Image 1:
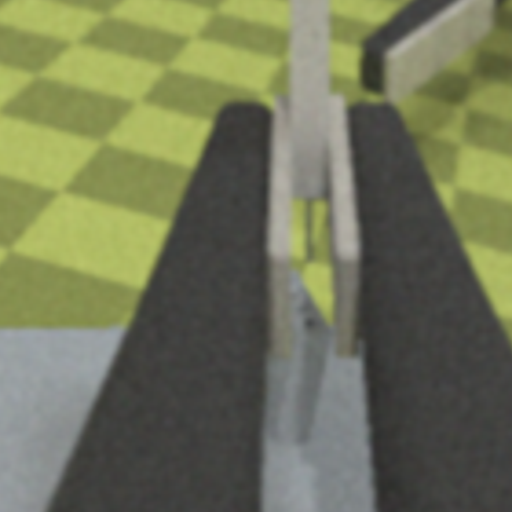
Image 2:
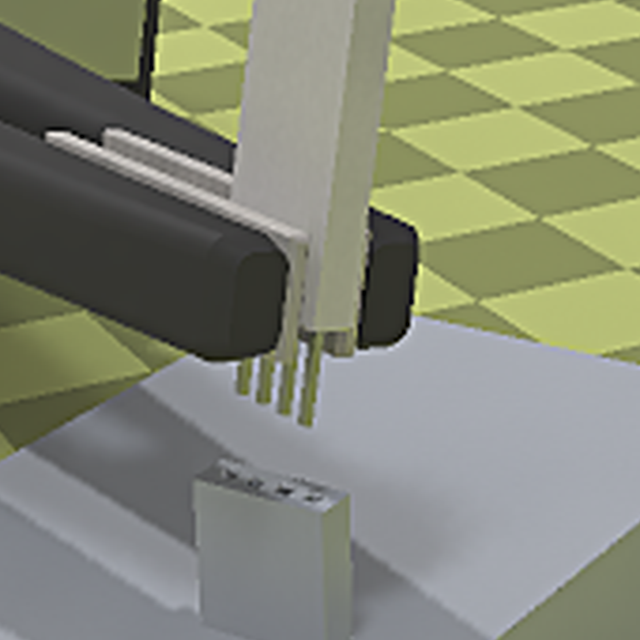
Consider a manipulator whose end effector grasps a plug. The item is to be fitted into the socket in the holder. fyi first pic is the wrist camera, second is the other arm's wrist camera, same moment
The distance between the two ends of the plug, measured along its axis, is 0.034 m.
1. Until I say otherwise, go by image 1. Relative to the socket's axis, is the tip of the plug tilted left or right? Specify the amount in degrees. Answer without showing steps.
Right, 11.0°
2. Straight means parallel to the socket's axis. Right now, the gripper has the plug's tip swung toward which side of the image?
Right
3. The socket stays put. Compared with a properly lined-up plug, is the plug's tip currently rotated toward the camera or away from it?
The tip is rotated 1.7° away from the camera.
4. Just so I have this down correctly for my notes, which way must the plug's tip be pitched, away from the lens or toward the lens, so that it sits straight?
Toward
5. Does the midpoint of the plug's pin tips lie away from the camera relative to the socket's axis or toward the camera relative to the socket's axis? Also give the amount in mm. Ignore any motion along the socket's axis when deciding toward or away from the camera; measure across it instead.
Away, 0.6 mm
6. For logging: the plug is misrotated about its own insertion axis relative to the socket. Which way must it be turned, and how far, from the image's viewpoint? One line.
counterclockwise 18.8 degrees
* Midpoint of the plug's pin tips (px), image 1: (308, 241)
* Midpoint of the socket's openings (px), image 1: (297, 301)
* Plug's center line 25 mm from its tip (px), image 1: (309, 6)
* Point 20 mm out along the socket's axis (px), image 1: (336, 120)
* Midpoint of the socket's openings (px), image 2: (270, 485)
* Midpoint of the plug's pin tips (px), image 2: (273, 408)
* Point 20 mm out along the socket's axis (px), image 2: (260, 228)
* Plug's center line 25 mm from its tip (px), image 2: (315, 66)
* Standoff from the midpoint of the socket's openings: 6.4 mm
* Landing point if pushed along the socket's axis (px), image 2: (276, 488)
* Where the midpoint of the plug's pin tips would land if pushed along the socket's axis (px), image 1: (296, 297)
